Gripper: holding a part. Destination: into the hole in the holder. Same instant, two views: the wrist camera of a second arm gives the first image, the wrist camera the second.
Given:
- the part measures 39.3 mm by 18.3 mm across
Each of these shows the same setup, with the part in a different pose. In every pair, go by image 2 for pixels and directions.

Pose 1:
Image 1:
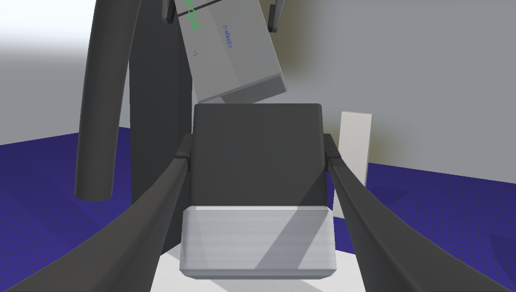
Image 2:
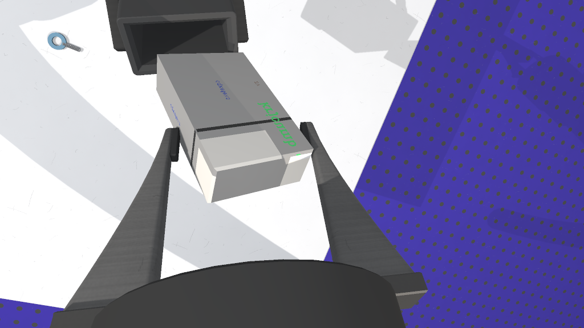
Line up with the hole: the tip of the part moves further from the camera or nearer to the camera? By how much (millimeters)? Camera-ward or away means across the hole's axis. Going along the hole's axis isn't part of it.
nearer, 4.6 mm
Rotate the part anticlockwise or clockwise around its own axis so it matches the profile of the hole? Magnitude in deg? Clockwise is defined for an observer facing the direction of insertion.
anticlockwise, 13 degrees
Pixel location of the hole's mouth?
[183, 45]
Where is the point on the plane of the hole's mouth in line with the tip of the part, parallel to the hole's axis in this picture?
[197, 53]
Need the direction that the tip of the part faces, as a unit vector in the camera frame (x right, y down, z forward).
[-0.47, -0.70, 0.54]
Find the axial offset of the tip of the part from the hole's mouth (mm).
13.2 mm

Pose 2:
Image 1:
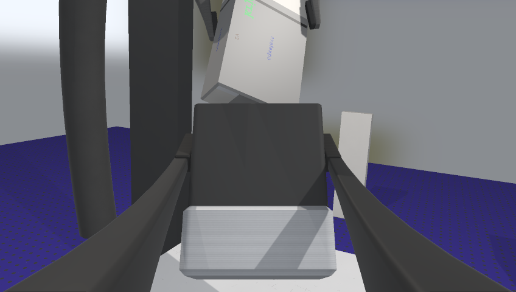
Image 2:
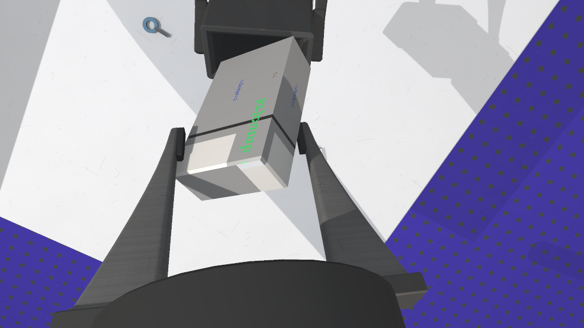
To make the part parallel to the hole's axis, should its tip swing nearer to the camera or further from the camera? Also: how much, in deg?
further, 2 degrees
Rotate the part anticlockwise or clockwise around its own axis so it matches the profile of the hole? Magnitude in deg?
clockwise, 31 degrees
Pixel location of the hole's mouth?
[257, 57]
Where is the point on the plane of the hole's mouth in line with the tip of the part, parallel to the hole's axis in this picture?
[266, 57]
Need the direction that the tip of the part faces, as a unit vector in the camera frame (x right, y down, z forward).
[0.15, -0.78, 0.61]
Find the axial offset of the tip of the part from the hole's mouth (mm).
4.8 mm
